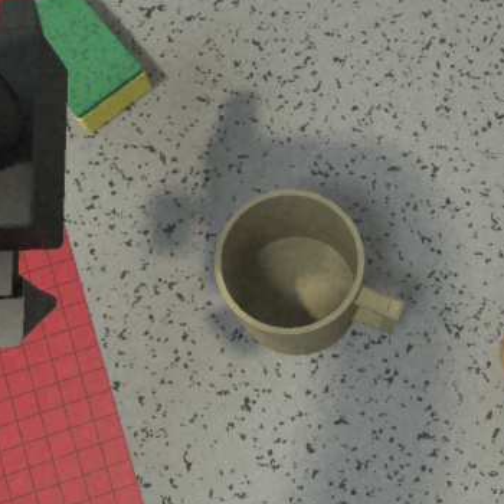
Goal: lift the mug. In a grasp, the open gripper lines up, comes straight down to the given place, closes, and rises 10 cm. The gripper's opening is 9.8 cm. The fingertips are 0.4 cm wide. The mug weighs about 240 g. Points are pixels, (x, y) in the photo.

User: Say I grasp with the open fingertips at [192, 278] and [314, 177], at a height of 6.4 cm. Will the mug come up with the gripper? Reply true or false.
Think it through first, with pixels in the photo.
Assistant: Way in: clear.
The fingers overlap it by 2.5 cm from their tips.
They meet a corner or a slope.
That's too steep for friction to hold.
Answer: false
